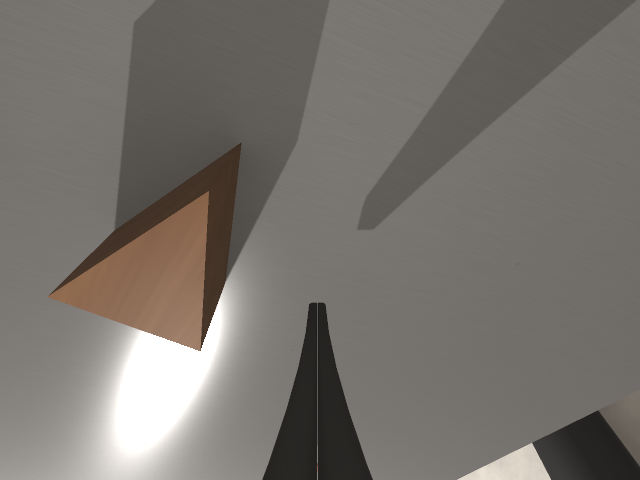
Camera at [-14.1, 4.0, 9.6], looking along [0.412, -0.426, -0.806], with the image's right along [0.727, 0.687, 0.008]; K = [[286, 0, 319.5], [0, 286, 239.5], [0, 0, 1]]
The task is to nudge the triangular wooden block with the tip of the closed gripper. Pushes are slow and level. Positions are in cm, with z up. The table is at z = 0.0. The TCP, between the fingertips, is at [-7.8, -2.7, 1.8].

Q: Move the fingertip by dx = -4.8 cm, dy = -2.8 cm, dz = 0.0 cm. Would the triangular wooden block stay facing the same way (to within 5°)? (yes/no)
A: no
